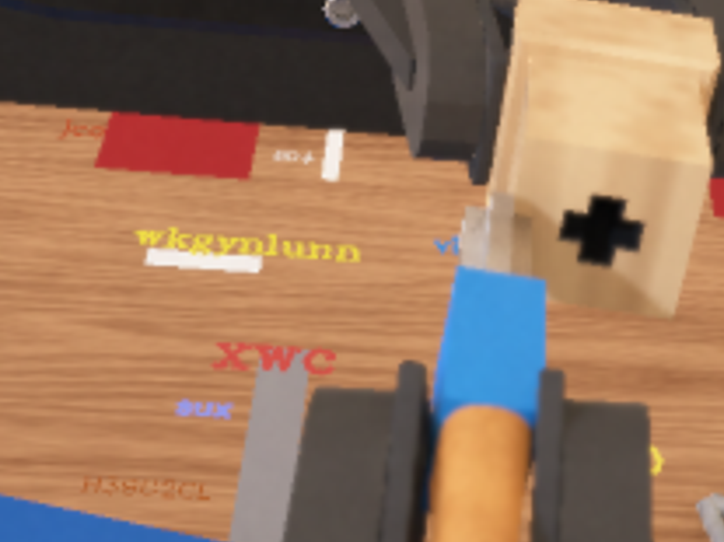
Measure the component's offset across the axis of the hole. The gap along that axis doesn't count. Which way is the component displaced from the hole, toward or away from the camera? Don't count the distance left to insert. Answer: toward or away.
toward
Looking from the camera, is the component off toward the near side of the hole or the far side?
Near side
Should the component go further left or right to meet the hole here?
right
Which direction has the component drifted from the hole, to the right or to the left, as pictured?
It has drifted to the left.
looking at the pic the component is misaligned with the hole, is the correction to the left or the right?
to the right
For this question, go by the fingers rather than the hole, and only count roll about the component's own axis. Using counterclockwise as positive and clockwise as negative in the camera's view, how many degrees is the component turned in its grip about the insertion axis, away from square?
-8.8°
